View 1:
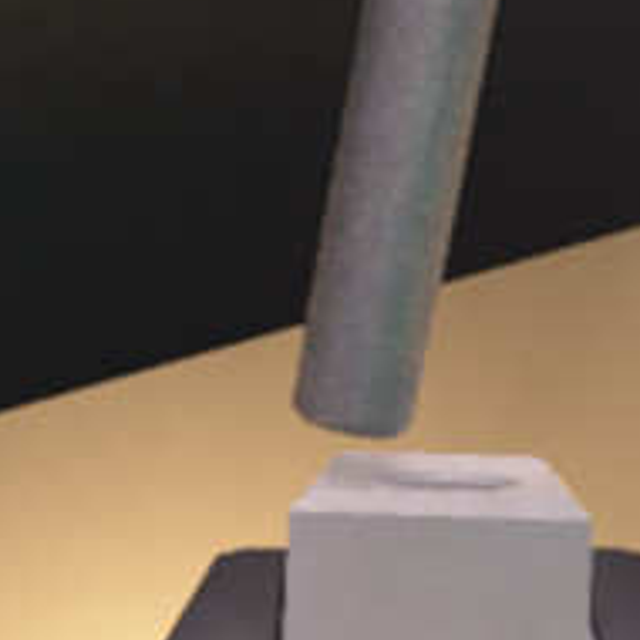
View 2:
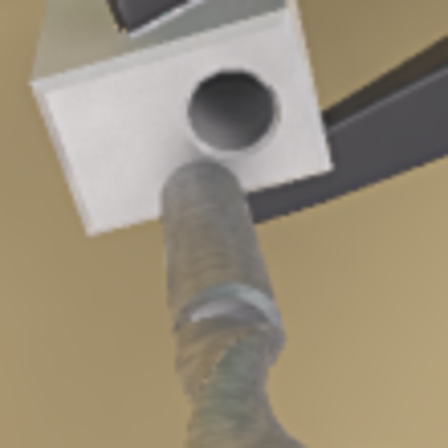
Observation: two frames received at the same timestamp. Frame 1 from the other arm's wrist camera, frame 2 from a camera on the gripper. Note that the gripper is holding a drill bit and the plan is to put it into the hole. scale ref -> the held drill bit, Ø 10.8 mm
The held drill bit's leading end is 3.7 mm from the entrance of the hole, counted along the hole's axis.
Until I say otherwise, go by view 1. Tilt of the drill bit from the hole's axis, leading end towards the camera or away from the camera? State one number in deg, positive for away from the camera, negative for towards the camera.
5
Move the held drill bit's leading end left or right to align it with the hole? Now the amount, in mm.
right, 8 mm
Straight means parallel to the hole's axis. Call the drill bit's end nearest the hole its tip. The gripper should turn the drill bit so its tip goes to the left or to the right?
So the tip goes to the right.
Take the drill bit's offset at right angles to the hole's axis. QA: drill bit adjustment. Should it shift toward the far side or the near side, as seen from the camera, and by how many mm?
Near side, 7 mm
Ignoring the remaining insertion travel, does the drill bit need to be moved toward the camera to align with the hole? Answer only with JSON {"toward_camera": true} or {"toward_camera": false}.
{"toward_camera": true}
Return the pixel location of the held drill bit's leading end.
[349, 426]
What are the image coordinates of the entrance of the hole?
[446, 480]
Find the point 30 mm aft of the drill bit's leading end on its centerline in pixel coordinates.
[414, 84]
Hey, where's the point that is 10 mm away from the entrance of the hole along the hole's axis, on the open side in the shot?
[450, 360]
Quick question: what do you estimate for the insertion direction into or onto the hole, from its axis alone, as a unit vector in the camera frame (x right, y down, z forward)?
[-0.03, 1.00, 0.06]
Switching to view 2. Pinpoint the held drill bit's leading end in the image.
[202, 199]
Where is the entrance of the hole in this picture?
[231, 113]
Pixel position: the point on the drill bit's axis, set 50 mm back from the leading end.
[228, 336]
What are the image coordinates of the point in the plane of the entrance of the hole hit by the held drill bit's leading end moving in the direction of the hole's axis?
[201, 186]
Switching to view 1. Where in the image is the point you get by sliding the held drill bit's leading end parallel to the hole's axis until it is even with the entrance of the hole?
[348, 468]
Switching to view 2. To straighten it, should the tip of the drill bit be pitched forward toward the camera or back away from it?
The tip should be pitched forward toward the camera.
